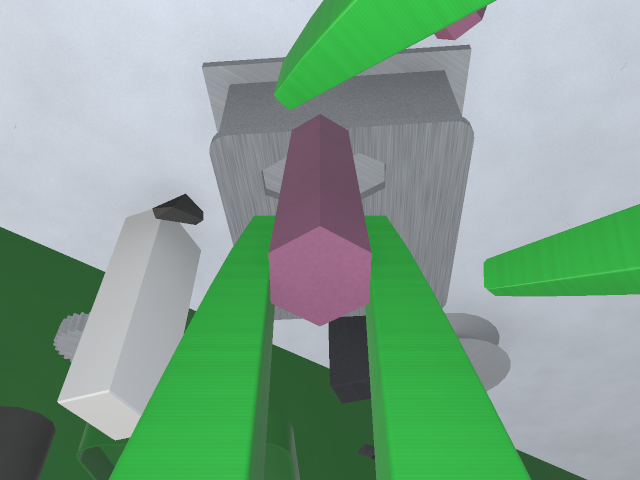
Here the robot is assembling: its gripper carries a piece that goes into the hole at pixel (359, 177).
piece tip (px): (320, 146)
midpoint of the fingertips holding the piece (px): (320, 228)
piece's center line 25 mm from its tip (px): (320, 171)
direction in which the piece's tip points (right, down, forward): [0.00, -0.44, 0.90]
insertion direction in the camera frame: [-0.01, -0.70, 0.71]
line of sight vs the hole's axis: 38°
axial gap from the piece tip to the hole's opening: 8.4 mm
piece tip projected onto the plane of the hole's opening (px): (319, 131)
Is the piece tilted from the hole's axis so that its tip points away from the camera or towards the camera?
away
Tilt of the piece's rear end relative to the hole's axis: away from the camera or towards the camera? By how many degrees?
19° towards
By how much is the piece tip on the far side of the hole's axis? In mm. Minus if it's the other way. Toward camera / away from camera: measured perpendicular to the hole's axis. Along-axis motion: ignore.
-20.3
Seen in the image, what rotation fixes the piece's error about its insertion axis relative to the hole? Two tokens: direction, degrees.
anticlockwise 4
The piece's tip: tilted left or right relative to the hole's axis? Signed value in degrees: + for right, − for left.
-1
